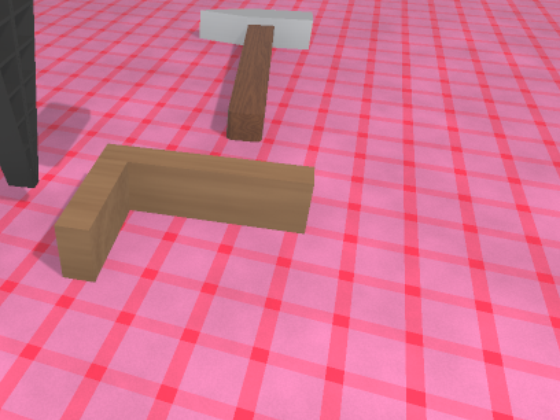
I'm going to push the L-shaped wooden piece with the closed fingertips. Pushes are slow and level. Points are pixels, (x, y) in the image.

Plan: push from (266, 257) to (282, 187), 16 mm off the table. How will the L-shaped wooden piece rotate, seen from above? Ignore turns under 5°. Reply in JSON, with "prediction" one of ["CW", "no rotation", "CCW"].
{"prediction": "CCW"}
